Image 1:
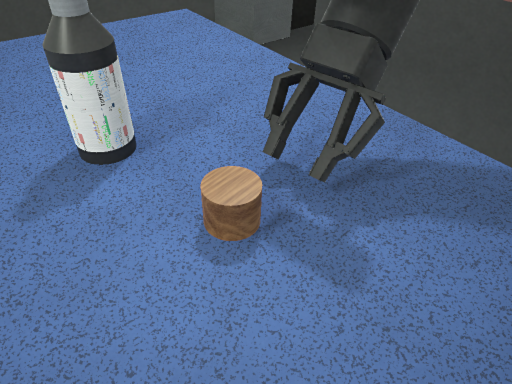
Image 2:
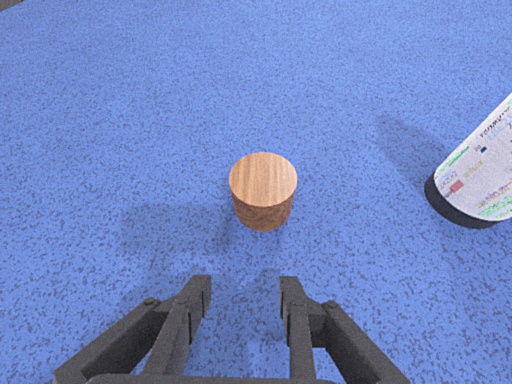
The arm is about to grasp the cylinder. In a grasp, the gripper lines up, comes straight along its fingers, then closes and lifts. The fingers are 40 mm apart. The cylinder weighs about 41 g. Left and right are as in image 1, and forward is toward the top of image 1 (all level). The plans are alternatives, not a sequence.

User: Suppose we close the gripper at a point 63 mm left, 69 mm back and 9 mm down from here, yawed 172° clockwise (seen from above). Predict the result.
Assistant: It slips out as the fingers close.

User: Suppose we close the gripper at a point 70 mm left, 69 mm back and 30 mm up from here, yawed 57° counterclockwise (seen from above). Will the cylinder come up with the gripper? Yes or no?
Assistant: No

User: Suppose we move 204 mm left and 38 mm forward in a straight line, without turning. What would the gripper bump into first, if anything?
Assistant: The bottle
